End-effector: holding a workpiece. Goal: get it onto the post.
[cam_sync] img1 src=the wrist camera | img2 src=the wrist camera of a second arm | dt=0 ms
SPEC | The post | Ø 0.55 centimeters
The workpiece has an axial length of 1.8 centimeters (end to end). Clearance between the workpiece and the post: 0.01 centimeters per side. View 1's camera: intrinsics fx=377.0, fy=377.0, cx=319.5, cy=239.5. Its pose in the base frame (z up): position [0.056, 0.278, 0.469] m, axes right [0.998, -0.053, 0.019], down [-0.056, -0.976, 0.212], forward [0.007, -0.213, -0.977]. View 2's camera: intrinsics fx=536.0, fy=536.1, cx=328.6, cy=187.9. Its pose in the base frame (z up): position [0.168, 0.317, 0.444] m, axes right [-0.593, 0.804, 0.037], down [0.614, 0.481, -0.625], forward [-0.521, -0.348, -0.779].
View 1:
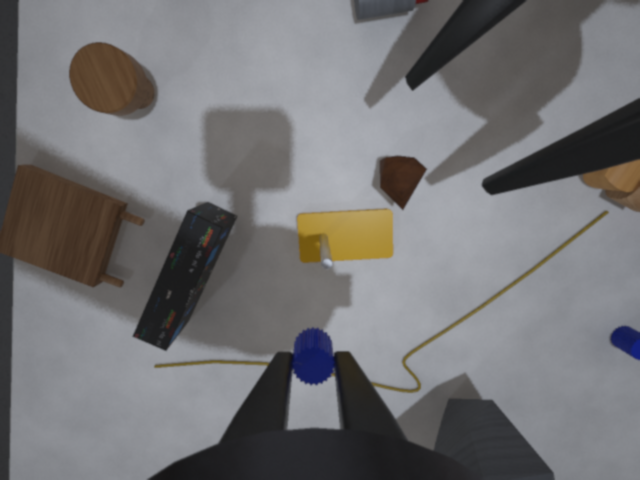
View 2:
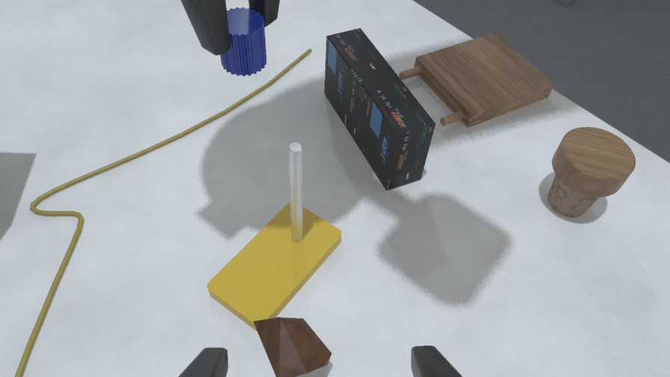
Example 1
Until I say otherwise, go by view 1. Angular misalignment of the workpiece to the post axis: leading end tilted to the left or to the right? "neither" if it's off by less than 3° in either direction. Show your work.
Leading end at (313, 344)
10 mm back along its center line: (313, 356)
If it were straight, that would be at (313, 356)
The difference has a component of 0.0 px to the left
At about 2.37 px/mm, that's 0.0 / 2.37 = 0.0 mm
Its rear end leans asin(0.0 / 10) = 0° that way
Final answer: neither

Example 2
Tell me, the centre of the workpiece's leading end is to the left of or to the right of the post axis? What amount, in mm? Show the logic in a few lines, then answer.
Leading end at (313, 344), post at (327, 264)
Gap along the axis ≈ 19.4 mm
Pushed straight on, it lands at (313, 326)
Its miss has a component of 17.1 px to the left
Scale that way ≈ 2.05 px/mm
Offset = 17.1 / 2.05 = 8.3 mm
Final answer: left, 8.3 mm

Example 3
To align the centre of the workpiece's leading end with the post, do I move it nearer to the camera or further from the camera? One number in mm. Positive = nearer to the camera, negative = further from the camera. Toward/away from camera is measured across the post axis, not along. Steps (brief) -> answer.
View 1: leading end at (313, 344), post at (327, 264)
View 2: leading end at (244, 61), post at (295, 146)
Let g be the gap along the axis, d the offset away from view 1's camera, and s the offset to the right in view 1
s ≈ -8.4 mm
In view 1 it looks 34.9 mm out along the axis: 0.28 g + 0.96 d + 0.08 s = 34.9
In view 2 it looks 32.6 mm out along the axis: 0.68 g + 0.46 d - 0.56 s = 32.6
Solving: g = 19.9 mm, d = 31.3 mm
Final answer: +31.3
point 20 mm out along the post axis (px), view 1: (328, 277)
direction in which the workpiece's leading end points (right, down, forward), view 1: [-0.02, -0.21, 0.98]
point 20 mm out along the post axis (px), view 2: (294, 107)
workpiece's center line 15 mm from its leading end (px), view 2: (240, 28)
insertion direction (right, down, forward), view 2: [-0.04, 0.63, 0.78]
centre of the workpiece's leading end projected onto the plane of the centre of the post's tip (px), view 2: (248, 100)
